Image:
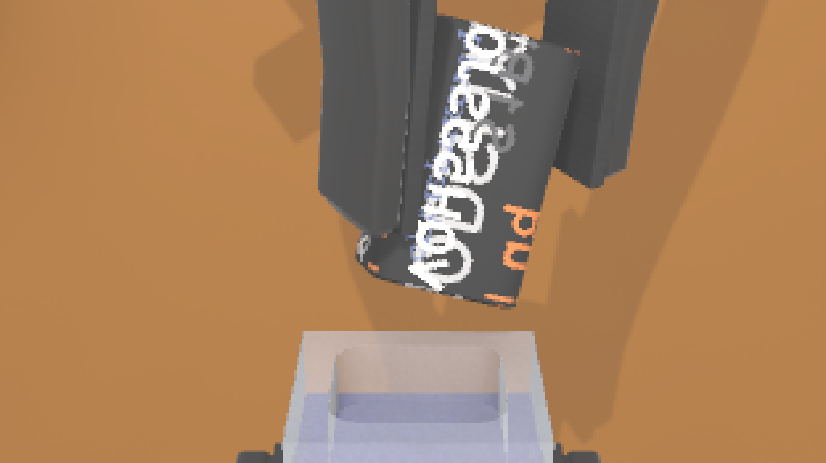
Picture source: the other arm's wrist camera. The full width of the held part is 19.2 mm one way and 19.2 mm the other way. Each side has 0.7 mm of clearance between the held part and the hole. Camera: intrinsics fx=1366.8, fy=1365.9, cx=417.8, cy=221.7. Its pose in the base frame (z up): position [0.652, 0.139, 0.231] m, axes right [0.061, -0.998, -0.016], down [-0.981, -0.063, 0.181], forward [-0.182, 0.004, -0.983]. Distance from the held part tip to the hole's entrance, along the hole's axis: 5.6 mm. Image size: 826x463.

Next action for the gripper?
Tilt the held part's tail end 14° to the left and 16° toward the viewer, pivoting on its leading end. Twist it 9° clockwise, as seen from its tail end. Shift the held part 1.7 mm to the left and 17.0 mm toward the viewer. Then guide it straight in.

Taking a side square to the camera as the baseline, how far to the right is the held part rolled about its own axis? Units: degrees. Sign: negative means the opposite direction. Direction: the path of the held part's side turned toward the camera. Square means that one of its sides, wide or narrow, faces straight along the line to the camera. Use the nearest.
13

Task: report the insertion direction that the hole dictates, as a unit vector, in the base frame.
[-0.99, -0.06, -0.16]

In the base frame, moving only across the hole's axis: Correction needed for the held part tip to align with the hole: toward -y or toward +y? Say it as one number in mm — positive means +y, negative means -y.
1.4

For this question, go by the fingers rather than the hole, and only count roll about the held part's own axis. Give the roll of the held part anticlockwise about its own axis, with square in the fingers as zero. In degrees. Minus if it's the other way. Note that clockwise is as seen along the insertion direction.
-25

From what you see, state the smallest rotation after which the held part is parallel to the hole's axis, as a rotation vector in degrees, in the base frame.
[-1, -16, 14]

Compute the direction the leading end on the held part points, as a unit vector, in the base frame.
[-0.98, 0.19, 0.11]

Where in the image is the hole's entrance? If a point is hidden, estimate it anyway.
(418,381)

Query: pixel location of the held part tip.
(432,283)

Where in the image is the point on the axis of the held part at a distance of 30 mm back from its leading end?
(490,56)

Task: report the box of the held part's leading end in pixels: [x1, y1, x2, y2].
[350, 256, 521, 312]

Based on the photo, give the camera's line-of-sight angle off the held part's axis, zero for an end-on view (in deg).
84°

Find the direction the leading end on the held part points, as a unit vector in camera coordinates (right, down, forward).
[-0.25, 0.97, 0.07]

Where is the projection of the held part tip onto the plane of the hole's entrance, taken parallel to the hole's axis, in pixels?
(432,323)
